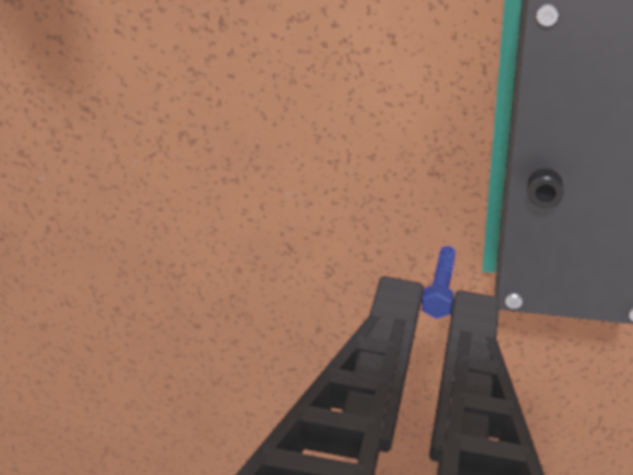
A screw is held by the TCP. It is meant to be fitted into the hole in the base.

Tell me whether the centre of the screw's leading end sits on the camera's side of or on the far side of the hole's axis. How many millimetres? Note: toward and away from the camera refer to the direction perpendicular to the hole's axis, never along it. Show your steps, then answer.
Tip at [447, 251], hole at [545, 193]
Gap along the axis ≈ 11.6 mm
Pushed straight in, it lands at [453, 224]
Its miss has a component of 39.1 px away from the camera
Scale that way ≈ 3.4 px/mm
Offset = 39.1 / 3.4 = 11.5 mm
Answer: 11.5 mm to the far side
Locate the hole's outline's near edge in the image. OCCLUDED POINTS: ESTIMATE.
[546, 184]
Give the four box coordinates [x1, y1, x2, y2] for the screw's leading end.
[439, 245, 456, 258]
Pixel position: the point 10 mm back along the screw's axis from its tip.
[442, 279]
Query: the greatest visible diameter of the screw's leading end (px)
17
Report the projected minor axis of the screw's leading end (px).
14
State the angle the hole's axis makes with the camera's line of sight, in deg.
30
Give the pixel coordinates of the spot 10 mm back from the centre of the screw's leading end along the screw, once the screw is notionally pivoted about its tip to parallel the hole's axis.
[442, 279]
